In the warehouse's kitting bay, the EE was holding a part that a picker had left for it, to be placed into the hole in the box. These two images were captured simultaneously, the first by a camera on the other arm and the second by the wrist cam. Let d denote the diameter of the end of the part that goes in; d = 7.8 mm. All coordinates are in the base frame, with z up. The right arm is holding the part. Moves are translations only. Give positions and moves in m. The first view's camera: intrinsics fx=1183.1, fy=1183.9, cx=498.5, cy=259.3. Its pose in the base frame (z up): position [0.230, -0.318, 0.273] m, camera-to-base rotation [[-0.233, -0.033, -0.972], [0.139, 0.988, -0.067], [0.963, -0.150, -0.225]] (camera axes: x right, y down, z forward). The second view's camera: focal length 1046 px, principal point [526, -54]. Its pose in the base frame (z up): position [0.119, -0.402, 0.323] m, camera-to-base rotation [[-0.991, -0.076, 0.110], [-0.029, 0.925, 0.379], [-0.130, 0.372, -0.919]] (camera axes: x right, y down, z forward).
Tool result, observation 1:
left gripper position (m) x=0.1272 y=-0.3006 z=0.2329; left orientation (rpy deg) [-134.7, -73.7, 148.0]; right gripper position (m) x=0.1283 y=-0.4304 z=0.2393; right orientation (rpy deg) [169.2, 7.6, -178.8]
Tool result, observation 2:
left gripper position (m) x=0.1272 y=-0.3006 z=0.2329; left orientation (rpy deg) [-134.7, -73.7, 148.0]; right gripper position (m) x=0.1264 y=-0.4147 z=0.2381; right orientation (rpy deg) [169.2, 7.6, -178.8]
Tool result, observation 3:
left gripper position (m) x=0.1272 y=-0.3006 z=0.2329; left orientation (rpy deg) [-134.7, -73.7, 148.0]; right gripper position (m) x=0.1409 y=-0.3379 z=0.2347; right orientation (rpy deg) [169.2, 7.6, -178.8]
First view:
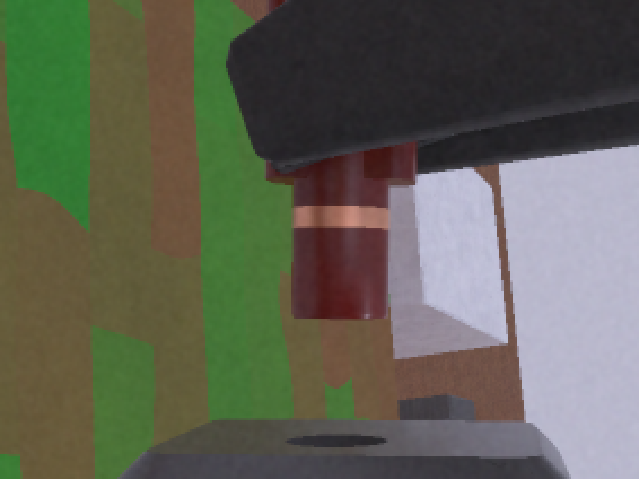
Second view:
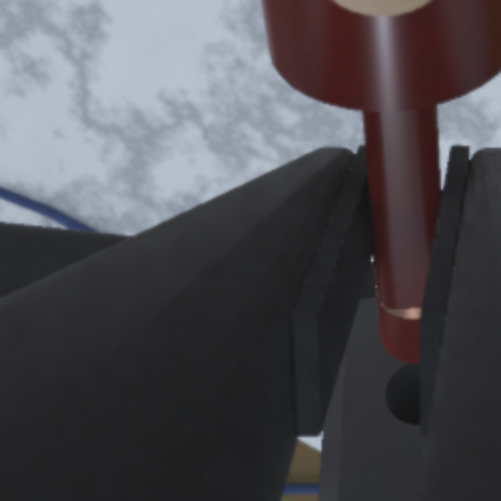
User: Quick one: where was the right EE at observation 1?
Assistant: x=0.1283 y=-0.4304 z=0.2393

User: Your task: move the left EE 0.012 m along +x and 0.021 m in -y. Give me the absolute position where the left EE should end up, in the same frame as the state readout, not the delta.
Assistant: x=0.1392 y=-0.3216 z=0.2329
